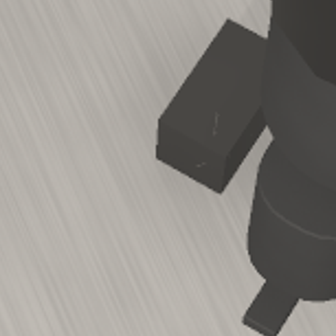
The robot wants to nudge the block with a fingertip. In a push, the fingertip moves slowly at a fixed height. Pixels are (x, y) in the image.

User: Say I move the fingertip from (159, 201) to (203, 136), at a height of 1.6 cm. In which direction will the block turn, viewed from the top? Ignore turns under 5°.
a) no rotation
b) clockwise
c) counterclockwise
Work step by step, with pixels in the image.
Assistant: In the image, it goes mostly up.
The center of mass is at (224, 106).
The push's line passes through the center of mass.
Pushing up, through the center of mass, slides it with almost no turn.
Answer: a
